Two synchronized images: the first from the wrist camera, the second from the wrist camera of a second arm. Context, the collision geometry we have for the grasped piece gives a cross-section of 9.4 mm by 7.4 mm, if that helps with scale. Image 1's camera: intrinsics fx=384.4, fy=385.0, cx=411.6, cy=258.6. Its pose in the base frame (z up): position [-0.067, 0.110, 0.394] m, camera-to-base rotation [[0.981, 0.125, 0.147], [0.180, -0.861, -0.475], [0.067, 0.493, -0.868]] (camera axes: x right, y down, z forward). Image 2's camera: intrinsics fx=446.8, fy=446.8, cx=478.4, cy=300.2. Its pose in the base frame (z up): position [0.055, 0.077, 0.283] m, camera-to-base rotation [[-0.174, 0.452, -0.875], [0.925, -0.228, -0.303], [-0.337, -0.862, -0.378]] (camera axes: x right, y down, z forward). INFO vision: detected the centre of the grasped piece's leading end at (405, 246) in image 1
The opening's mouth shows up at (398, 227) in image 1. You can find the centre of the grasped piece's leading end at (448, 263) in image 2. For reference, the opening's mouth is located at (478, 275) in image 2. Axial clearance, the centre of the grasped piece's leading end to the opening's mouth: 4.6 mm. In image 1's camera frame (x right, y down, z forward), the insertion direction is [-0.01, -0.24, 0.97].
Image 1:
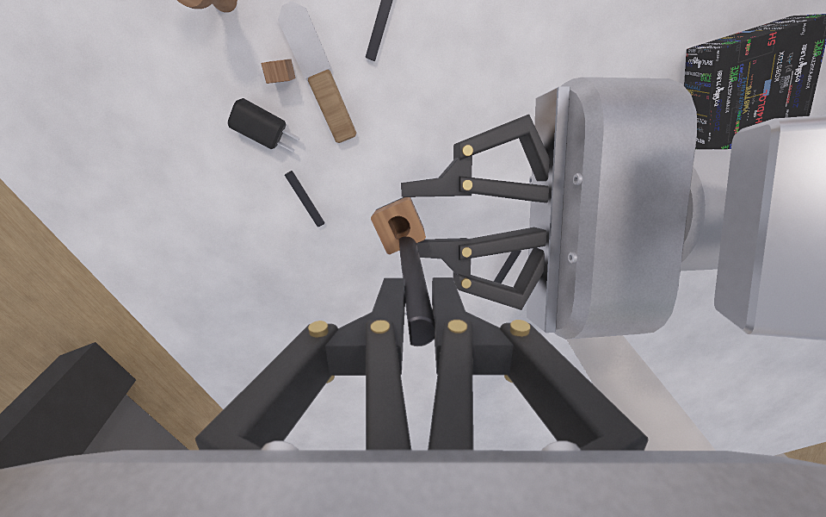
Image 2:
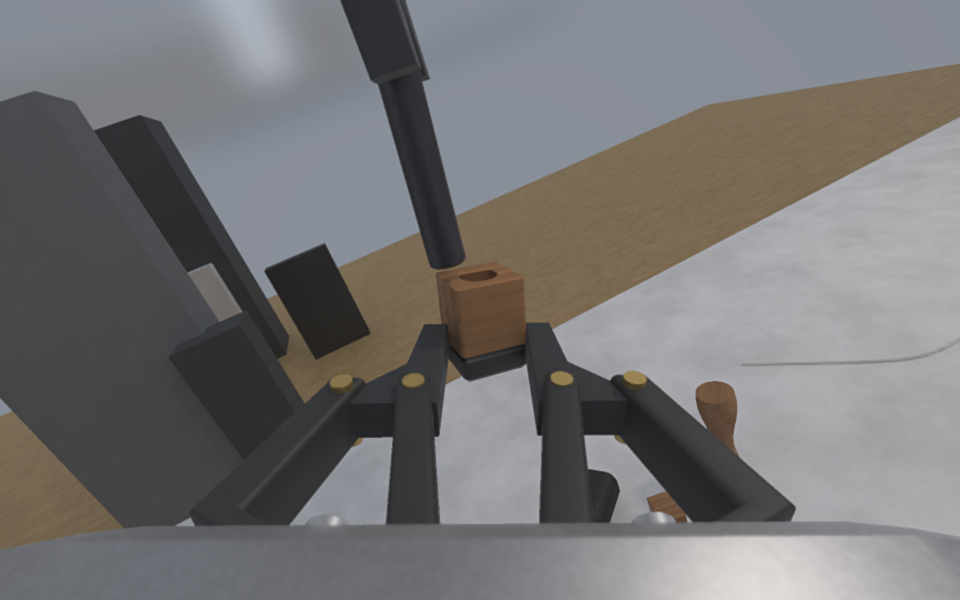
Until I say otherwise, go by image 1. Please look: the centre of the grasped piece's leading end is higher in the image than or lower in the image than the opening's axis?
Lower
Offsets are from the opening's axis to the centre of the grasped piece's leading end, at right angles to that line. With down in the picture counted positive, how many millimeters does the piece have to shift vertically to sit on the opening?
-7.2 mm
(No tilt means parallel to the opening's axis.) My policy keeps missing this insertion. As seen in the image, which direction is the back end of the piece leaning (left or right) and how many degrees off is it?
Right, 4 degrees
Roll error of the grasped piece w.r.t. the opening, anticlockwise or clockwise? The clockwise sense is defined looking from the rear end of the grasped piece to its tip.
Clockwise
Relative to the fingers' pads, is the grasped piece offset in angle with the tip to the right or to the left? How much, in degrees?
5° left
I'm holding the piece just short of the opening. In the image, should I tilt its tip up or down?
Down
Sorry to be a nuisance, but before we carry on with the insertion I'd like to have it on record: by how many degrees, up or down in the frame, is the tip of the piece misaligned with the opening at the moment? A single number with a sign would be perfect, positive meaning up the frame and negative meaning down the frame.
+9°
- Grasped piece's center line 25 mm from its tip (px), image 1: (409, 271)
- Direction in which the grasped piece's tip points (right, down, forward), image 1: [-0.07, -0.38, 0.92]
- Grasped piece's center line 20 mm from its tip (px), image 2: (427, 184)
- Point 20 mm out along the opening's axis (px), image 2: (472, 197)
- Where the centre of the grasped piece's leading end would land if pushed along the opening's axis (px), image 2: (450, 280)
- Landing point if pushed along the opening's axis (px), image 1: (405, 244)
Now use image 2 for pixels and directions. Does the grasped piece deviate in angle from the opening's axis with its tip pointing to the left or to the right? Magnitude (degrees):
9° right
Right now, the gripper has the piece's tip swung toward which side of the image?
Right
